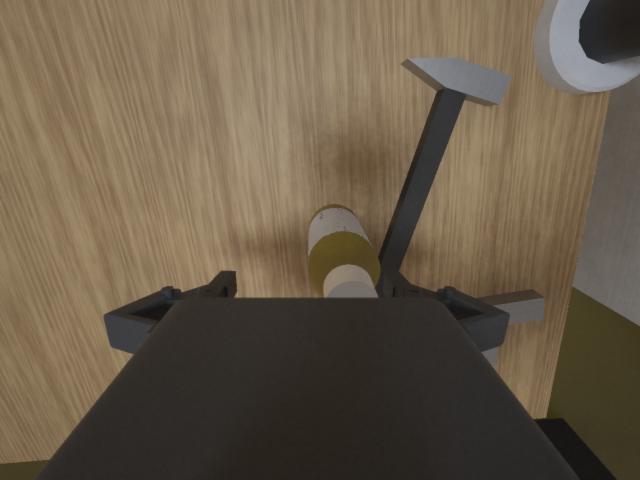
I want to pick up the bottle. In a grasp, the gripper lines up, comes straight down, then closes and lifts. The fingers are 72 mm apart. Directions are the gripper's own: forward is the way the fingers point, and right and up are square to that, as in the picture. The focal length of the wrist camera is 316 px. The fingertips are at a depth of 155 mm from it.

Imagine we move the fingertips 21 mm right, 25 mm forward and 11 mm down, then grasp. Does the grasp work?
Yes.

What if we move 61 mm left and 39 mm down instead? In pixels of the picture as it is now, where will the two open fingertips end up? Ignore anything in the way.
(123, 349) and (262, 348)

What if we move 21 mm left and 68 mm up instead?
(174, 132) and (347, 134)
